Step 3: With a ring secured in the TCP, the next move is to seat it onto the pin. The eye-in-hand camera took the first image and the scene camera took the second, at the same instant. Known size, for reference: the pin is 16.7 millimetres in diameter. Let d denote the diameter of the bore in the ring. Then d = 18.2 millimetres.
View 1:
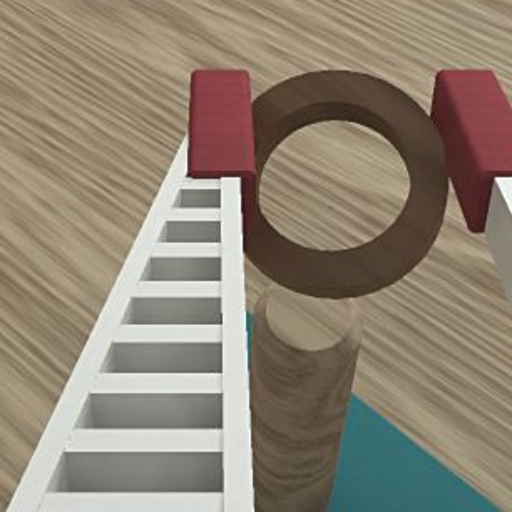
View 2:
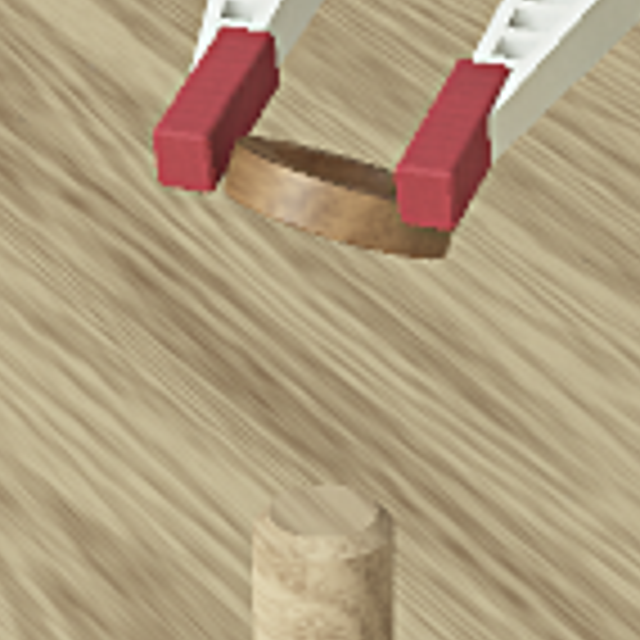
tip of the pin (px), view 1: (308, 312)
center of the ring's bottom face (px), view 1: (333, 190)
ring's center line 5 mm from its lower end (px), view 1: (331, 176)
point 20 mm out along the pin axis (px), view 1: (318, 228)
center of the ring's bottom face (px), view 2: (334, 222)
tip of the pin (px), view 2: (322, 511)
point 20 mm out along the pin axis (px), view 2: (320, 357)
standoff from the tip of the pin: 34.3 mm
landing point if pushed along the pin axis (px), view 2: (337, 488)
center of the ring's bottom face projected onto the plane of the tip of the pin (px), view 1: (313, 345)
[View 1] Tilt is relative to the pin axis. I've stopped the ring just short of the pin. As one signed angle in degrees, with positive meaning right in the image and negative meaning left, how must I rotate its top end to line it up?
6°
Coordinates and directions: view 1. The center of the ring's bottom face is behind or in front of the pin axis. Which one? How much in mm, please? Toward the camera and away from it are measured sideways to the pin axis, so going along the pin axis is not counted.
5.4 mm in front
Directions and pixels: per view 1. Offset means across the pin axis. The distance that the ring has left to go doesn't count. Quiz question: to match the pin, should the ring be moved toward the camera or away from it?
Away from it
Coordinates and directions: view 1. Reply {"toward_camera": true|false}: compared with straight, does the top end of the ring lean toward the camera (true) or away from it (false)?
{"toward_camera": true}
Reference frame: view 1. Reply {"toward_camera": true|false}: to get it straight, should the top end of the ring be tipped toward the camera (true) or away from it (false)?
{"toward_camera": false}
